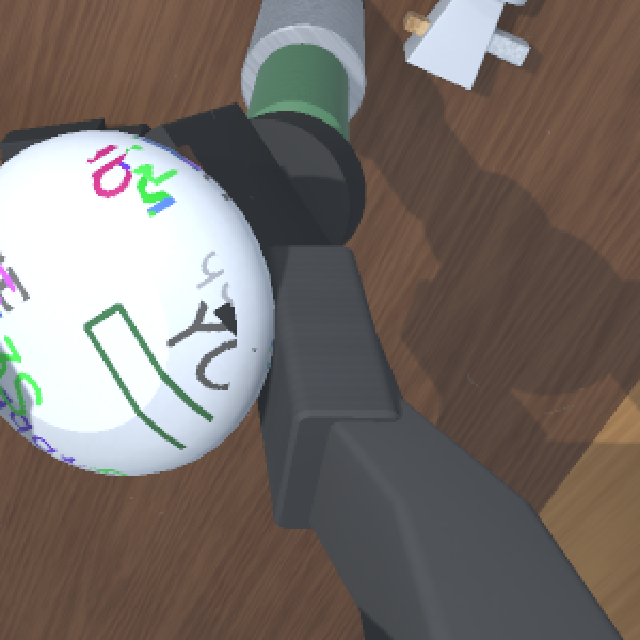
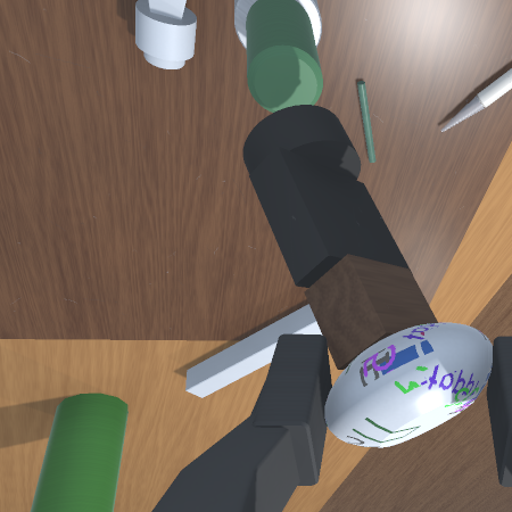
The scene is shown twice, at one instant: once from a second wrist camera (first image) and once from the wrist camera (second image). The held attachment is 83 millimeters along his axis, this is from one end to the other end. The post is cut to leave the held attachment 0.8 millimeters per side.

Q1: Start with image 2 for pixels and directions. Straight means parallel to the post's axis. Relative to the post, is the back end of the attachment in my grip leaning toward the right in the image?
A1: Yes
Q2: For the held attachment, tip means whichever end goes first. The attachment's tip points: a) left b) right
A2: a
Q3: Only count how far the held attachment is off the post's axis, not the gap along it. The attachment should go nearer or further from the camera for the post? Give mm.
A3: Nearer, 4.5 mm.
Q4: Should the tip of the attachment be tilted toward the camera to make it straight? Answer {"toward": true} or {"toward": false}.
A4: {"toward": false}
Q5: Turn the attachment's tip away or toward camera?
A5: away
